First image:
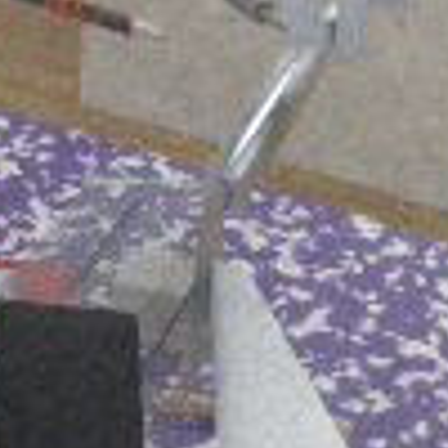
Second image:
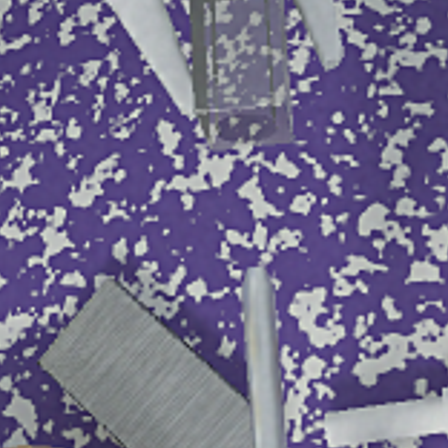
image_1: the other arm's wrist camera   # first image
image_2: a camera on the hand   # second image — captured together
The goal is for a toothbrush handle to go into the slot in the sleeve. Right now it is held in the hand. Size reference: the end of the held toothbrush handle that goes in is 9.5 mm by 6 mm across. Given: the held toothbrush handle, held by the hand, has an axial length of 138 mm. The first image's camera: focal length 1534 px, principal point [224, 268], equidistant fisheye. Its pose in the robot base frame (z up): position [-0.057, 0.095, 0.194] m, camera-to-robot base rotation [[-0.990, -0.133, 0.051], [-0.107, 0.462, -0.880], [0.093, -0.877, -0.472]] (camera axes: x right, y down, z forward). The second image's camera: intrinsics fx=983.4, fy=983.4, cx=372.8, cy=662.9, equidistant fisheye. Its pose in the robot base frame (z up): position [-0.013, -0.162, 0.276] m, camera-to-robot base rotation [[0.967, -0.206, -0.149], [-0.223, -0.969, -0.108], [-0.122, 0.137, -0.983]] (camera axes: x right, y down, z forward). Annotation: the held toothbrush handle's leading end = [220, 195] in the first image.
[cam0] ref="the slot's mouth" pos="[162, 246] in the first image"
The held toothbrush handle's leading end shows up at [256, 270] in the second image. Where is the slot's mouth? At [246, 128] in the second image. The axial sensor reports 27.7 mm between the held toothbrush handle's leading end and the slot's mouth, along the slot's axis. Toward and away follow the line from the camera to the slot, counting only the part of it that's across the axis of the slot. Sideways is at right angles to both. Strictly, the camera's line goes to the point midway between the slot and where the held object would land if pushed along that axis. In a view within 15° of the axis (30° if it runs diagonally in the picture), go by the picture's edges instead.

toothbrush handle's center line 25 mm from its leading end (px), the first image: [259, 134]
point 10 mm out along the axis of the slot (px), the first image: [184, 215]
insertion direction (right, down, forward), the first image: [-0.25, 0.43, -0.87]
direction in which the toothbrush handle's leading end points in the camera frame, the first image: [-0.25, 0.43, -0.87]
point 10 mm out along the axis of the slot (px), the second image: [249, 175]
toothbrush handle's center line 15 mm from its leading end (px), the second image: [262, 347]
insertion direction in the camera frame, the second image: [-0.08, -0.99, -0.14]
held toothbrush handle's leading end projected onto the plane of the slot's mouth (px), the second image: [247, 137]
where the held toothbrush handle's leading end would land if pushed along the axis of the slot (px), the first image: [166, 279]
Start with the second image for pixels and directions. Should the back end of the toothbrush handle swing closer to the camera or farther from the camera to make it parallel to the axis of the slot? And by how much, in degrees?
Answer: 0.0°
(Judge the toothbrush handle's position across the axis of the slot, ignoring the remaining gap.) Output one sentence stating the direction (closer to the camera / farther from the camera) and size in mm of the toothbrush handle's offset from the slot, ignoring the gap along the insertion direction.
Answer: The toothbrush handle is 4.6 mm farther from the camera.
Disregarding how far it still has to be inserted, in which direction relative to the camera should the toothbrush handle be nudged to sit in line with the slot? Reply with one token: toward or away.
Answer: toward
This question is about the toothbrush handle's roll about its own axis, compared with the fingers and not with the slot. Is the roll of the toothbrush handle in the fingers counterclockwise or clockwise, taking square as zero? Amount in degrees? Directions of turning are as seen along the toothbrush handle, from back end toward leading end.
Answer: 0.0°
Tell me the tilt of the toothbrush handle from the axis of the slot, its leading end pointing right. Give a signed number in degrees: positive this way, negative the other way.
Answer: 0.0
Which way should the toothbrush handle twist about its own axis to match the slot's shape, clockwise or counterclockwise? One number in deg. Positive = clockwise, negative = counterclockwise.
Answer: -2.2
